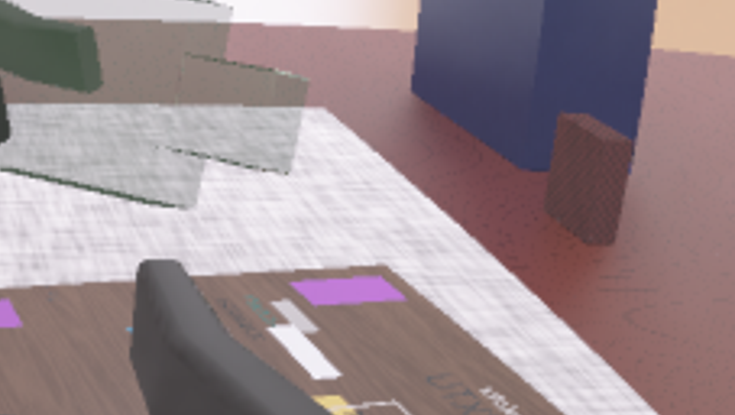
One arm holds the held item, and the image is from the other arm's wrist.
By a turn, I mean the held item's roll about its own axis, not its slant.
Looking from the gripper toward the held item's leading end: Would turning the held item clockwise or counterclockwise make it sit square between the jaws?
Clockwise
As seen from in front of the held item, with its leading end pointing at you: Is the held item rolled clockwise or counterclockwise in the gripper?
Clockwise
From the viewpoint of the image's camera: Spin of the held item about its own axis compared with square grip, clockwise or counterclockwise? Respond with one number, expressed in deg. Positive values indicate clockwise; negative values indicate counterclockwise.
29
